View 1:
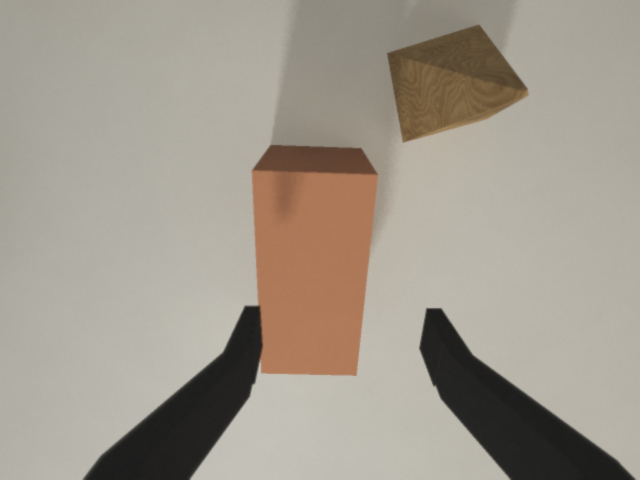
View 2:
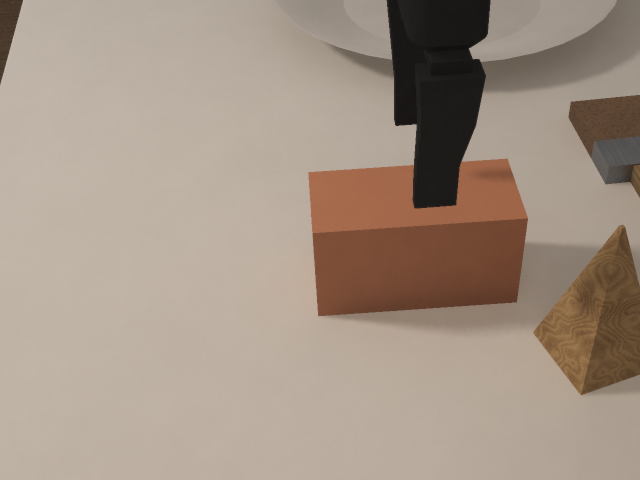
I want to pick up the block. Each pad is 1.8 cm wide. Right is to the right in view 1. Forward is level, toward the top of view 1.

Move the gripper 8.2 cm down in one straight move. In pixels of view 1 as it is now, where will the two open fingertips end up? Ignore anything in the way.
(282, 234) and (383, 235)

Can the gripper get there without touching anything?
No.

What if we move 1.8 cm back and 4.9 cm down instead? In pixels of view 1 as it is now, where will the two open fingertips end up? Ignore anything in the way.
(278, 292) and (392, 294)

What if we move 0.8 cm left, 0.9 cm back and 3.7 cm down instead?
(258, 291) and (382, 292)

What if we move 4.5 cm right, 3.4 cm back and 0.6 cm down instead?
(376, 382) and (515, 384)

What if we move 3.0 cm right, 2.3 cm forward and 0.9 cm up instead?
(348, 284) and (535, 287)

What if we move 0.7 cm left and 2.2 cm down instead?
(252, 292) and (390, 294)

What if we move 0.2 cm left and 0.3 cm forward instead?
(255, 319) and (417, 322)
